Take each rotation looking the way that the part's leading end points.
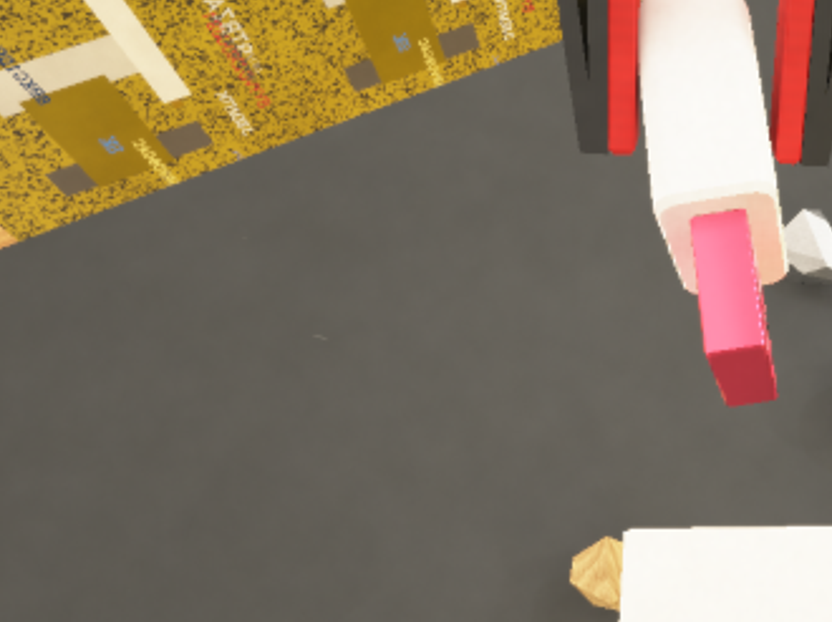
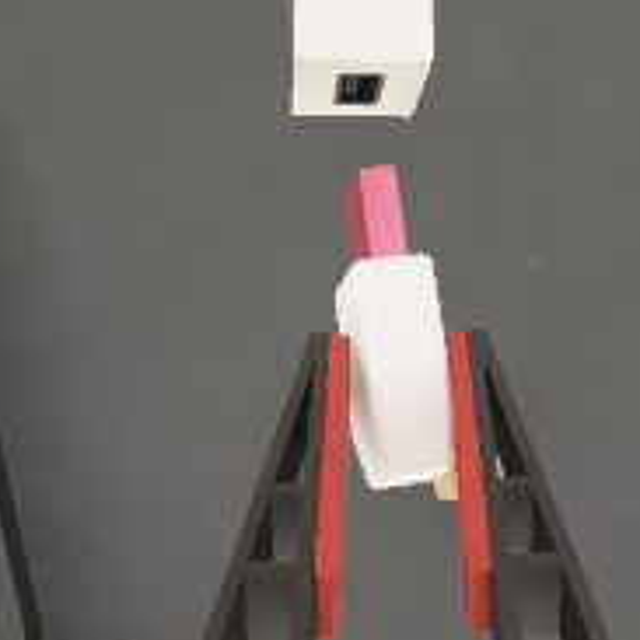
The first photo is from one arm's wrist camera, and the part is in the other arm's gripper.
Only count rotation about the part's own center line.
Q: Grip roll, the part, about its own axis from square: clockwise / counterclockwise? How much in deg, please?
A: Clockwise, 11 degrees
